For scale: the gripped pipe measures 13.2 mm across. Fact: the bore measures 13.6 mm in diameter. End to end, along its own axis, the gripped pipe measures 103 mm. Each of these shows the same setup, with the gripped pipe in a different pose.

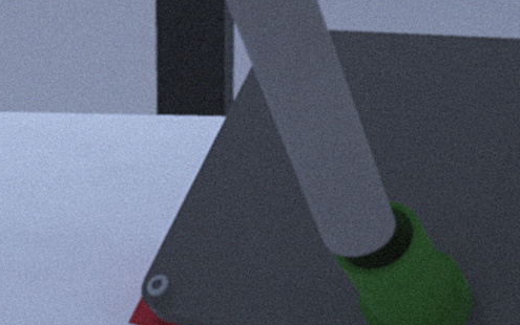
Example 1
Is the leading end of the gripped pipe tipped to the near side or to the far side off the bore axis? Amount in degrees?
7.6° to the near side

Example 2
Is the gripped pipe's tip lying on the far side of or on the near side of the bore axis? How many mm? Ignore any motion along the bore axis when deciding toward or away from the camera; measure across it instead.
1 mm to the far side

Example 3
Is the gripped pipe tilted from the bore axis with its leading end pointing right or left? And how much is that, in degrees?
8.5° left

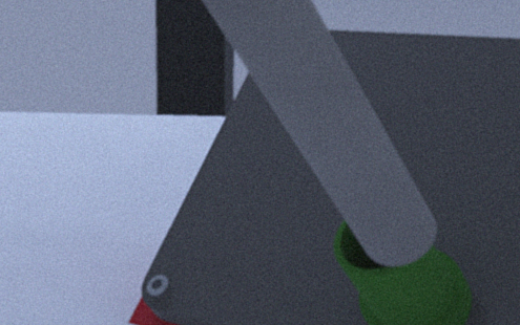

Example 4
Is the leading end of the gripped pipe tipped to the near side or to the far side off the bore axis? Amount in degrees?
0.0°

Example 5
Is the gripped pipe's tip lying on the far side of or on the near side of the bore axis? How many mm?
4 mm to the near side

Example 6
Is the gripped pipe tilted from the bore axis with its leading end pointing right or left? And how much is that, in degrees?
0.0°

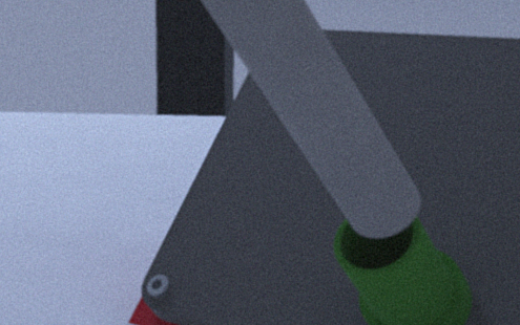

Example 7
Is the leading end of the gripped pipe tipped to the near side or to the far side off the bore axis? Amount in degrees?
4.1° to the near side

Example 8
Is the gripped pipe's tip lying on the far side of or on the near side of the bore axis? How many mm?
1 mm to the far side

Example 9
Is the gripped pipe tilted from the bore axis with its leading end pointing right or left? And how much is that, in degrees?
0.6° right

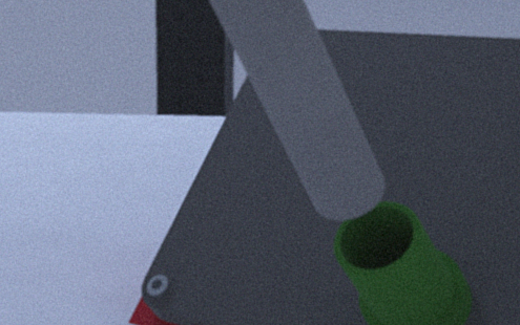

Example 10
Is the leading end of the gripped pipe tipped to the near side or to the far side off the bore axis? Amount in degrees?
5.6° to the near side

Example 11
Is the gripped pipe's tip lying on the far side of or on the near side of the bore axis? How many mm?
4 mm to the far side

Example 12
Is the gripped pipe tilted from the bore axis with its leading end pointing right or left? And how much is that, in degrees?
4.7° left

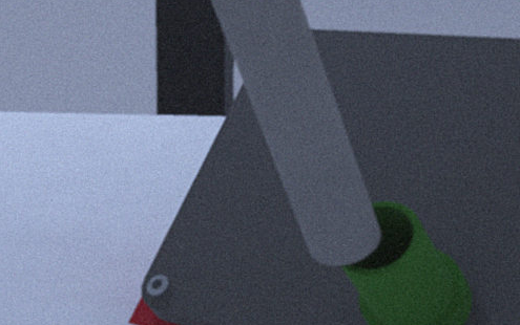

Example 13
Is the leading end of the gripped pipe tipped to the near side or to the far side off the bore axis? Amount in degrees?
11.2° to the near side

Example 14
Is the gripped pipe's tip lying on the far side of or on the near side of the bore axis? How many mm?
2 mm to the far side

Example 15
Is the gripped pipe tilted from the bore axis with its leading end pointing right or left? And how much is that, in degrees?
10.0° left

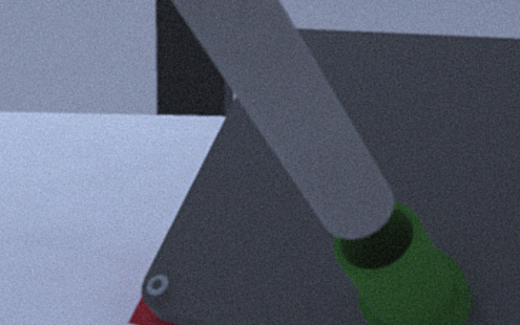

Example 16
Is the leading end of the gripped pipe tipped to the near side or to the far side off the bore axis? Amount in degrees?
0.0°

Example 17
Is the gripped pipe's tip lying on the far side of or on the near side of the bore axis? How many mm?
0 mm

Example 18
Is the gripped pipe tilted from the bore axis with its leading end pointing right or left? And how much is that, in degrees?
0.0°

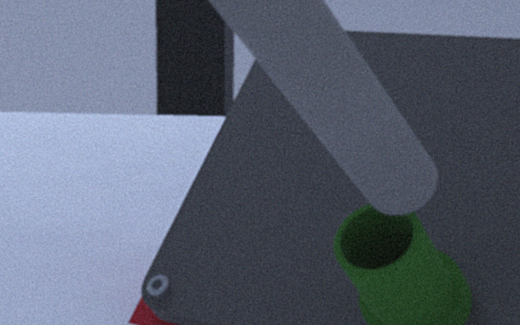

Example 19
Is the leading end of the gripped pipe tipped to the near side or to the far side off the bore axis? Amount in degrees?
6.0° to the far side

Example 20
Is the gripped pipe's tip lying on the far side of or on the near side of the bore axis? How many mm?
3 mm to the far side

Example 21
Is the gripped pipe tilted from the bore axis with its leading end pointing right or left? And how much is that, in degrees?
3.7° right

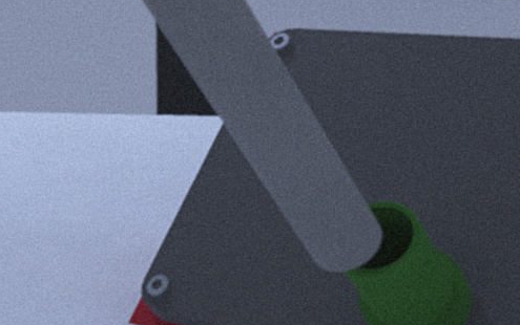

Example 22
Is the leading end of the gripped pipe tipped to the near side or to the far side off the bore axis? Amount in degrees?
6.0° to the near side

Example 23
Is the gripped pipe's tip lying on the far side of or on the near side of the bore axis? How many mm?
1 mm to the near side
